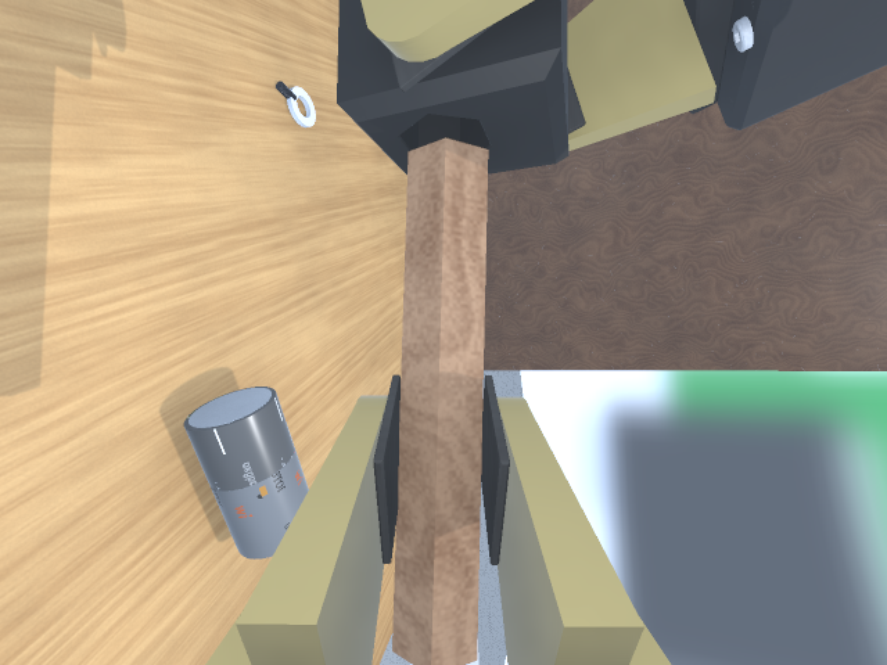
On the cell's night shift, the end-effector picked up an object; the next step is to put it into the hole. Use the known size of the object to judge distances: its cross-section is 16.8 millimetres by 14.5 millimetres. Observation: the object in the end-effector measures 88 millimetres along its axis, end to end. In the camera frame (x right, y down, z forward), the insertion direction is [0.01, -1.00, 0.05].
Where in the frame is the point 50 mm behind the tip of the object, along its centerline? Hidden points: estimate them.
[442, 424]
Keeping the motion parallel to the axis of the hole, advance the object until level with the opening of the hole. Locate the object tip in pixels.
[449, 148]
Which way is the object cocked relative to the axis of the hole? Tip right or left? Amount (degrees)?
Right, 1.0°
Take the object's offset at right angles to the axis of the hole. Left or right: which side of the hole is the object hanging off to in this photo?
right
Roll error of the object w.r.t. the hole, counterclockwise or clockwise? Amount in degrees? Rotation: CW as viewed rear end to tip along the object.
Clockwise, 14.1°
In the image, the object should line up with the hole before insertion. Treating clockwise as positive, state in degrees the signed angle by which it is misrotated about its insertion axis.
+14.1°
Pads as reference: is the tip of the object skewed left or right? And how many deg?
Right, 1.0°
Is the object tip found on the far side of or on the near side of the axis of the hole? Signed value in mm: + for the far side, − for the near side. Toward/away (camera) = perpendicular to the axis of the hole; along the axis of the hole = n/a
2.4
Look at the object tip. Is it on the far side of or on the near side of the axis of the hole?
Far side
